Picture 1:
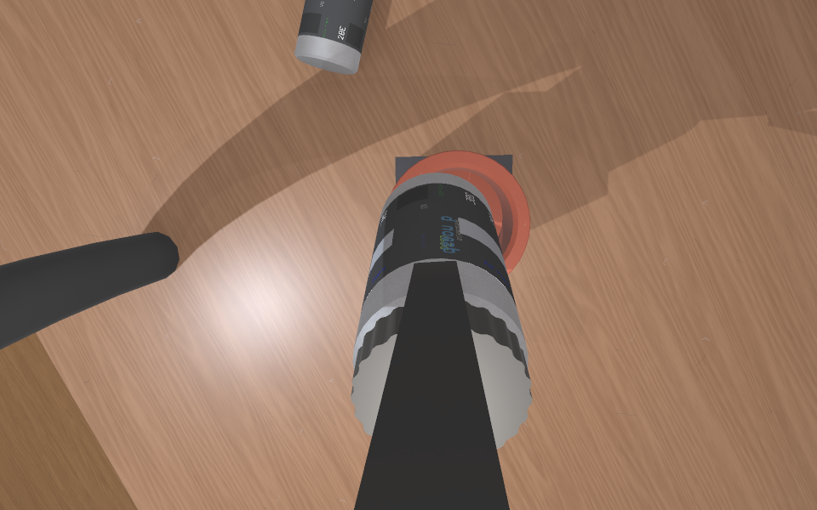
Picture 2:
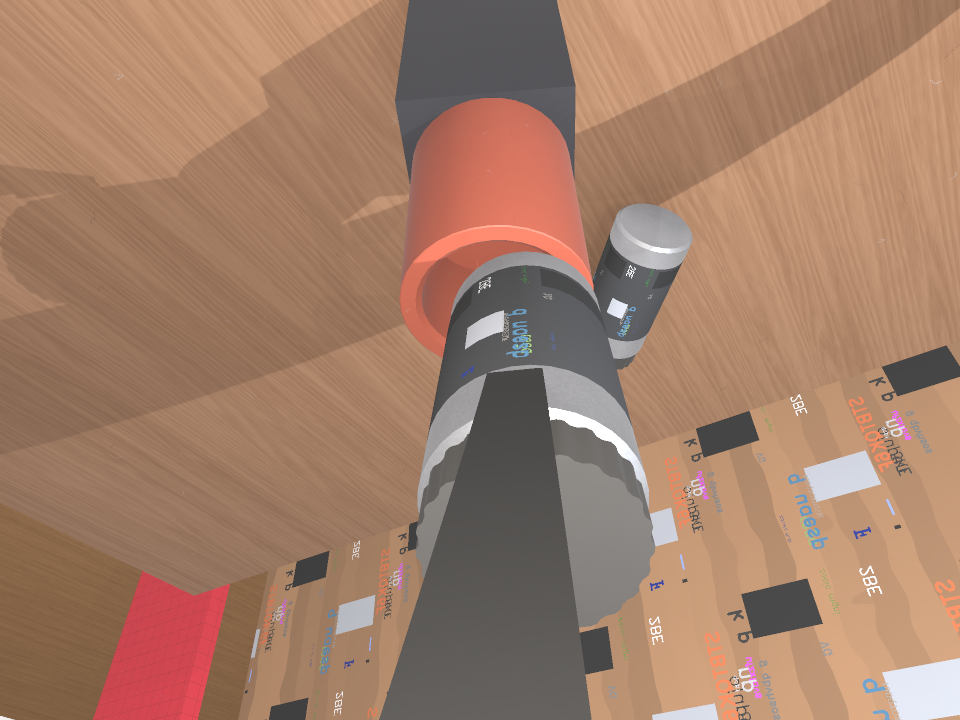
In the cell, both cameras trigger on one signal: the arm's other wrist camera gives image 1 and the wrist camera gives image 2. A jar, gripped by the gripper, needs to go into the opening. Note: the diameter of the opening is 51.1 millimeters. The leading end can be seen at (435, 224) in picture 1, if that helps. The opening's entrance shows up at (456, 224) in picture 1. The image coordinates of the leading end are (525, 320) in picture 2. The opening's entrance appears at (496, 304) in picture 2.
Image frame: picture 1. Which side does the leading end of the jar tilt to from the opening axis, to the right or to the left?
Left
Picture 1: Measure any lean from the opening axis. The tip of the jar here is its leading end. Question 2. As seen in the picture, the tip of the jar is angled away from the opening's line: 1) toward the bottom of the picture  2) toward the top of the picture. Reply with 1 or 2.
2
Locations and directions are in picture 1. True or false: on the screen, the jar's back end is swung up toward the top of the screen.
False
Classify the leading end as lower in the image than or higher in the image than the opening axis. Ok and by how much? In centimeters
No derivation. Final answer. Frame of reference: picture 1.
0.03 cm higher
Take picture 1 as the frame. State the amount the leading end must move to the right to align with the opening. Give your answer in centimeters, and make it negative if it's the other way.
+0.92
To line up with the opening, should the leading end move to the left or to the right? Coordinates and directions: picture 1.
Right
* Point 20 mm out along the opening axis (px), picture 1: (457, 227)
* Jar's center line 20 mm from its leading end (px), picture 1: (436, 244)
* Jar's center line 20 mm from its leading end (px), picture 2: (526, 346)
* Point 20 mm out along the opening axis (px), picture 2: (498, 347)
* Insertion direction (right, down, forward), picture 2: [-0.01, -0.73, 0.68]
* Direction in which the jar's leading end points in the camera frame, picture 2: [0.04, -0.45, 0.89]
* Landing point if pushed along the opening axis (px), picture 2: (523, 304)
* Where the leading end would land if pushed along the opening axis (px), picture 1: (436, 223)
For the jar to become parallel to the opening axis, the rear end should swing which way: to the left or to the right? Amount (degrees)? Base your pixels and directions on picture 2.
2° right
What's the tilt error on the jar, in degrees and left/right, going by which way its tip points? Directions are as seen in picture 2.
2° right
